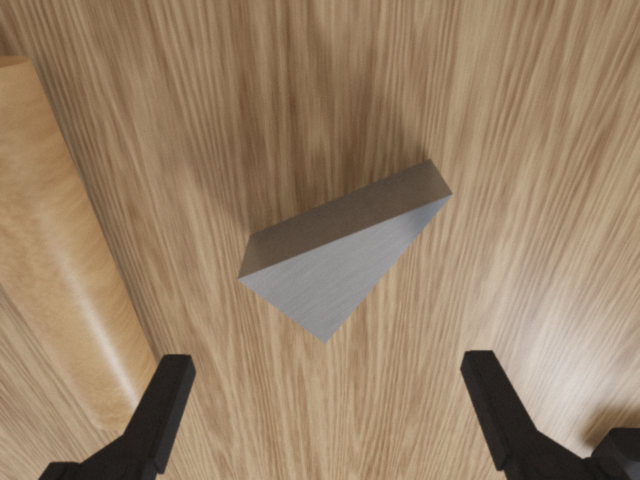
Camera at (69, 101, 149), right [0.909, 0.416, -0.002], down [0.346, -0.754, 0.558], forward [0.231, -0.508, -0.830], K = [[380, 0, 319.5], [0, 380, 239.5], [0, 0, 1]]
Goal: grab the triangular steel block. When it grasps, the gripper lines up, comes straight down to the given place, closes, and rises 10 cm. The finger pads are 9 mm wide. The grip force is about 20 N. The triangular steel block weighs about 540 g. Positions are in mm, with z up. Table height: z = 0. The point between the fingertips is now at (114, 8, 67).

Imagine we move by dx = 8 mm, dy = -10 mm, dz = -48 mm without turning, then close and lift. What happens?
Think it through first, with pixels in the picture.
Open fingertips: (234, 292) and (428, 289)
Their height above the table: 19 mm
Way in: clear.
The fingers overlap it by 13 mm from their tips.
They meet a corner or a slope.
That's too steep for friction to hold.
Answer: It slips out as the fingers close.

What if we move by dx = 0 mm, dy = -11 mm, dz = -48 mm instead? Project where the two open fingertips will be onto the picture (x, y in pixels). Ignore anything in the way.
(217, 289) and (414, 286)

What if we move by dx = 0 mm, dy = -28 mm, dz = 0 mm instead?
(175, 408) and (414, 405)

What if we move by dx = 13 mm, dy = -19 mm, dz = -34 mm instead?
(235, 331) and (436, 328)
